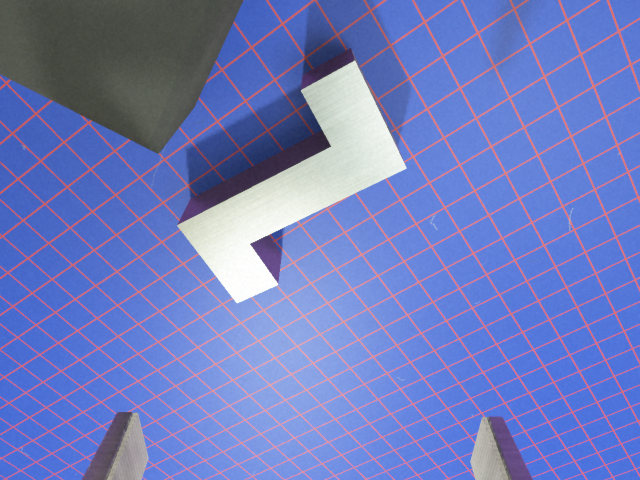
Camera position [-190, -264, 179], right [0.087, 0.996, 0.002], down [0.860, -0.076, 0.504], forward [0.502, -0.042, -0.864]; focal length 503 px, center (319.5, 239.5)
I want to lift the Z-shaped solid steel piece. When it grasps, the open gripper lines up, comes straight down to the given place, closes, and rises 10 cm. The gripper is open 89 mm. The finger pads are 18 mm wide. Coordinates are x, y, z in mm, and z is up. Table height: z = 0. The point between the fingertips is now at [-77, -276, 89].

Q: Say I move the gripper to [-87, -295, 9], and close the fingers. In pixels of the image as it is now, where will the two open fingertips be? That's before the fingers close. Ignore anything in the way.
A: [149, 251] and [374, 255]

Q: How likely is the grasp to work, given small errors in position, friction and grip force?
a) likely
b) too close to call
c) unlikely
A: a

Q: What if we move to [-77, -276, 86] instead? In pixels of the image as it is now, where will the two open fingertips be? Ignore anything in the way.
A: [146, 428] and [473, 432]

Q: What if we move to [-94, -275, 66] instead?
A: [156, 331] and [463, 336]
